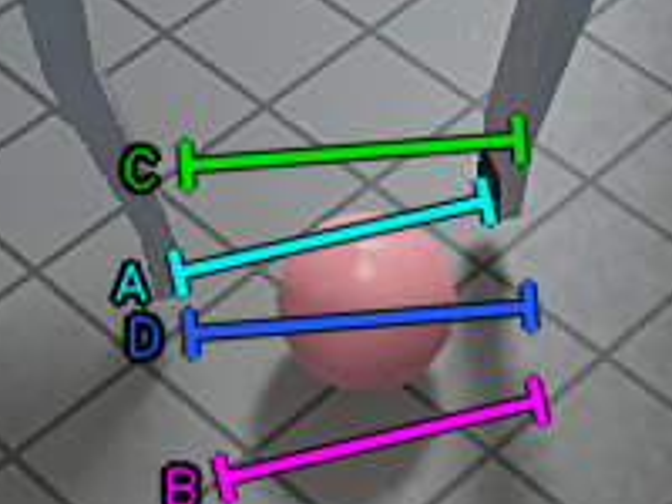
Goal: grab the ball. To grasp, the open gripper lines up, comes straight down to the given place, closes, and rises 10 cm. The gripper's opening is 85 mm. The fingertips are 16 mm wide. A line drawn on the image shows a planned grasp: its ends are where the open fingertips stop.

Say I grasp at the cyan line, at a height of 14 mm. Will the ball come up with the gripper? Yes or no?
No
